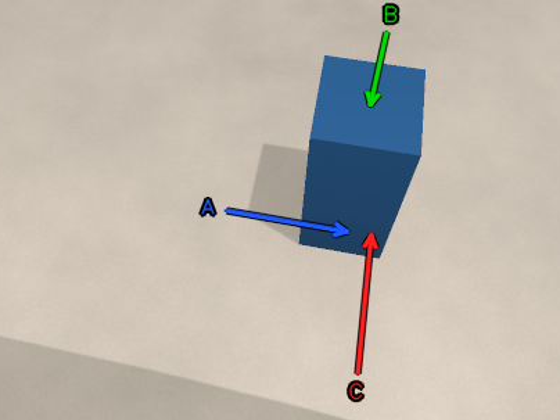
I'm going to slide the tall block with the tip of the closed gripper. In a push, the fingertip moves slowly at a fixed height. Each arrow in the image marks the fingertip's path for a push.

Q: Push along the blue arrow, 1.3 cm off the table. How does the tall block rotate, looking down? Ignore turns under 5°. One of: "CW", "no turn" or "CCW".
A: CCW
